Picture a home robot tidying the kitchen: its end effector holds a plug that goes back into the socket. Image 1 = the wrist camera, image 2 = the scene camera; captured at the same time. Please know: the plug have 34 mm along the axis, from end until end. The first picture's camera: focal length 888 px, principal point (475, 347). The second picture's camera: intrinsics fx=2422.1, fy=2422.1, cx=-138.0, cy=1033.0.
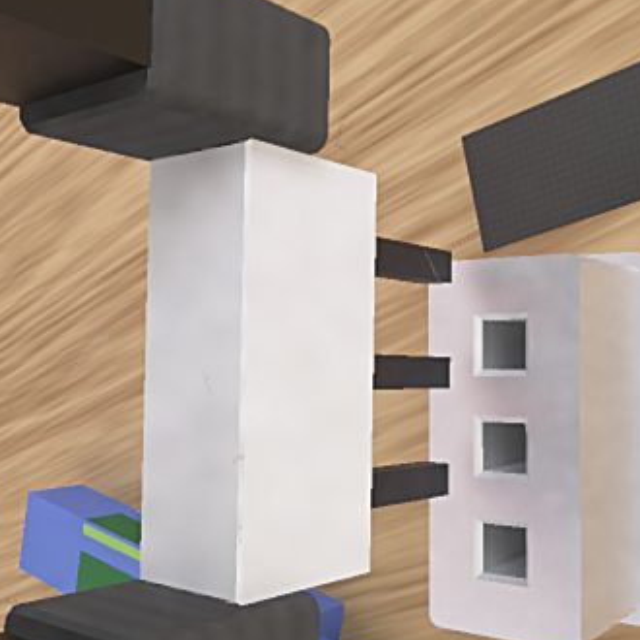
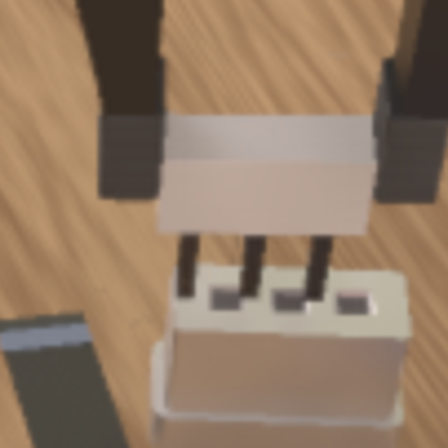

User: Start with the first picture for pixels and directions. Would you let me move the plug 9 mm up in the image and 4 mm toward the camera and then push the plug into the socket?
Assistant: Not yet. That move goes the wrong way. Swing the plug's back end 3° toward the camera, pivoting on its leading end. Move the plug 9 mm down in the image and 4 mm toward the camera. Then push it straight in.
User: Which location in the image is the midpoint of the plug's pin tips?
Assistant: (437, 372)
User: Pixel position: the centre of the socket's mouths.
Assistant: (500, 448)
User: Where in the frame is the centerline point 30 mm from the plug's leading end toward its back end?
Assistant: (228, 369)
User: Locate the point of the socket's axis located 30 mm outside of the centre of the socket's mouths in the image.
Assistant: (328, 479)
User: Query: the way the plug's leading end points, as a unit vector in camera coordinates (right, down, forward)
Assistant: [0.57, 0.03, 0.82]
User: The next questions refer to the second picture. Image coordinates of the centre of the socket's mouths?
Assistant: (290, 300)
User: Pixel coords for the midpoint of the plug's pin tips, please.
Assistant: (248, 293)
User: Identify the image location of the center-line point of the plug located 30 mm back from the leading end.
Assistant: (266, 156)
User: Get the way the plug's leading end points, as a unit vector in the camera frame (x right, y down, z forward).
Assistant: [0.03, 0.55, 0.83]
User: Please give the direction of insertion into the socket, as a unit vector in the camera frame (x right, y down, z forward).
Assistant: [0.00, 0.59, 0.80]
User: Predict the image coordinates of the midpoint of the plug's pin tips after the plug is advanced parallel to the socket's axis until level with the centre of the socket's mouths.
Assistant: (245, 316)
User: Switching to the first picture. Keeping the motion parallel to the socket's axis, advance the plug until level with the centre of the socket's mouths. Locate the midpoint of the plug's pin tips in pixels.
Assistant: (461, 371)
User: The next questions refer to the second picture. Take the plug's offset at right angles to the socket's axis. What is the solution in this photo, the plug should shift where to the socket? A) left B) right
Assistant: B
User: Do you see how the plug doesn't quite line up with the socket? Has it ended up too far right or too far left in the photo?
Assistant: It's ended up too far left.
